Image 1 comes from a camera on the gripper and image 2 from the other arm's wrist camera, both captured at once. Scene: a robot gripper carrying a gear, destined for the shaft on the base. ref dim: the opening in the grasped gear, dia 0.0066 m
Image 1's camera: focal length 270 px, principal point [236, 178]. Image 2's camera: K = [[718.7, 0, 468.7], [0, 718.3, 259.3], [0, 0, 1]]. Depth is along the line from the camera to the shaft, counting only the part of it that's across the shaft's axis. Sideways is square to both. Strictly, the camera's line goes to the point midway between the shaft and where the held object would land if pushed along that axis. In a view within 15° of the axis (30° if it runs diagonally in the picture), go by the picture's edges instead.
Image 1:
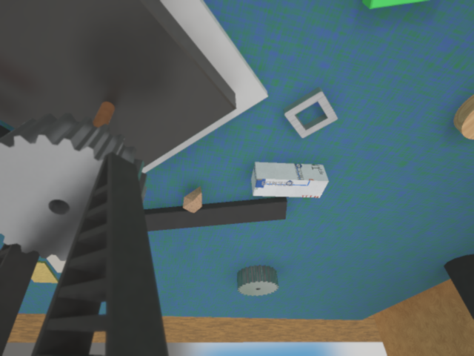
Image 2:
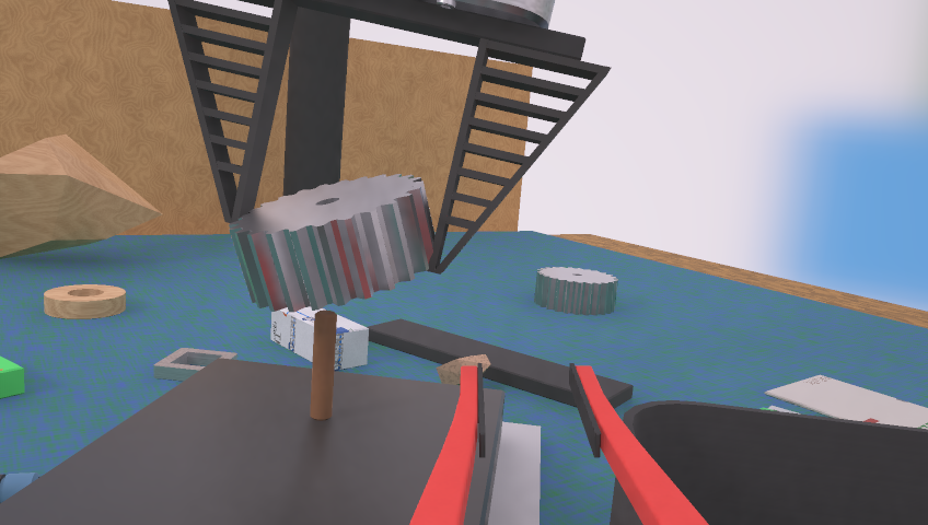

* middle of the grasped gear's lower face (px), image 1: [79, 176]
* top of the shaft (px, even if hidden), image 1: [88, 148]
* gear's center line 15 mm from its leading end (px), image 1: [65, 197]
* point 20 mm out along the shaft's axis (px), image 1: [72, 184]
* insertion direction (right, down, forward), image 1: [-0.05, -0.75, 0.66]
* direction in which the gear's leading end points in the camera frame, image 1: [-0.15, -0.52, 0.84]
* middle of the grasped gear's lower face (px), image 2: [346, 271]
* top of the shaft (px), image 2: [326, 312]
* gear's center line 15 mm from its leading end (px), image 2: [332, 221]
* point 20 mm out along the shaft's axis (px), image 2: [329, 242]
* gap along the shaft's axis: 12 mm
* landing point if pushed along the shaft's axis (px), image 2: [344, 311]
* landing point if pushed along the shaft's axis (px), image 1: [88, 156]

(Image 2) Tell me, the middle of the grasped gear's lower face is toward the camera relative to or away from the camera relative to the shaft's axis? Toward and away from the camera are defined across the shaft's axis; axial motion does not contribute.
away

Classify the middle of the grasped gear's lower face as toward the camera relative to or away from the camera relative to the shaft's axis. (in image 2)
away

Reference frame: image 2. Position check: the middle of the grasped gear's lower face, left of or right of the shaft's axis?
right

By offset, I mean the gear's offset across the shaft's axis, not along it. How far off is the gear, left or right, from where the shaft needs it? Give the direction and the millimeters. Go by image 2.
5 mm right

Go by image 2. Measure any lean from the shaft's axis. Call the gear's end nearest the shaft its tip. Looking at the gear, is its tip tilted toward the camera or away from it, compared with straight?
away

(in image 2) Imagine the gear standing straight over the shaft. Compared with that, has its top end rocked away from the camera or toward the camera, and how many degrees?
Toward the camera, 6 degrees.

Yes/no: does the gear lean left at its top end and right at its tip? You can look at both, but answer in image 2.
yes
